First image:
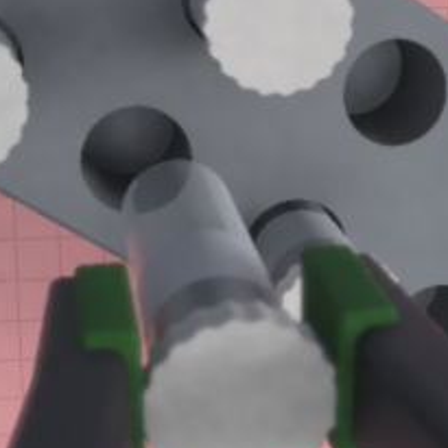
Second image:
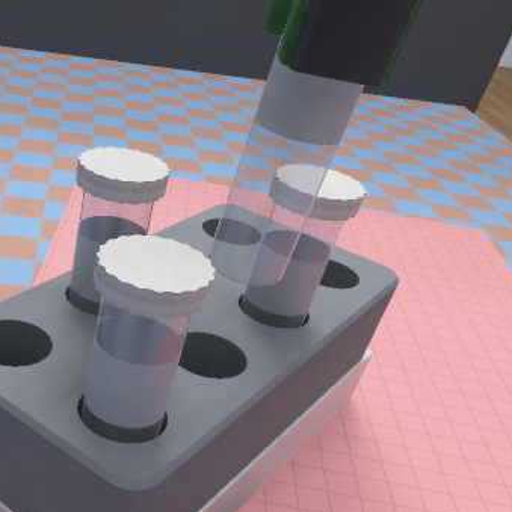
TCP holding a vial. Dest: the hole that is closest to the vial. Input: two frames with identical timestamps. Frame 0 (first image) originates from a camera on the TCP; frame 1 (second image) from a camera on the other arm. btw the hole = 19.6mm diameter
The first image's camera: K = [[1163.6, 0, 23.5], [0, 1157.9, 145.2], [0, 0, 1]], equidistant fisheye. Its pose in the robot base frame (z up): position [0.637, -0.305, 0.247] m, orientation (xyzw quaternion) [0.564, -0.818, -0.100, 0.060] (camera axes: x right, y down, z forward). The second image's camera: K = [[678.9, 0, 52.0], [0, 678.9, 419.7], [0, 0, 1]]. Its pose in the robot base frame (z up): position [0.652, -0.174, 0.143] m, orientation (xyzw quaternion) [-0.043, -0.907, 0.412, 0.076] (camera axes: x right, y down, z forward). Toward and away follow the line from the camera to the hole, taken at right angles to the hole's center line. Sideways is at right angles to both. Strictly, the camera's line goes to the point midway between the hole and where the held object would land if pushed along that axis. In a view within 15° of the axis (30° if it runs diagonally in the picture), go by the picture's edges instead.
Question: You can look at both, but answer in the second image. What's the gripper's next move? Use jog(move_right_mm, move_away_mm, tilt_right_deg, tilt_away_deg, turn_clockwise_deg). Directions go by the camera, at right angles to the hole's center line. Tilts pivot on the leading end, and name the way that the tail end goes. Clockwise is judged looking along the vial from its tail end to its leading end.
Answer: jog(-2.1, -4.9, -3, 0, 0)
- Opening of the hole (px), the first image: x=136, y=160
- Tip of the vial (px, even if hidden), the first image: x=175, y=210
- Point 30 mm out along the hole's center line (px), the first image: x=152, y=209
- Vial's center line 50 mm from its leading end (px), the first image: x=222, y=352
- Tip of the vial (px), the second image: x=243, y=268
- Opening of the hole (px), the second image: x=207, y=354
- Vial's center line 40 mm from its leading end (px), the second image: x=314, y=82
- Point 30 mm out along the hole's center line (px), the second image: x=242, y=240
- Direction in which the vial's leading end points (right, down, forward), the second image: [-0.16, 0.74, 0.65]
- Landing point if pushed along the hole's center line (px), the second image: x=218, y=346
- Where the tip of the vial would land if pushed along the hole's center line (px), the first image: x=162, y=175
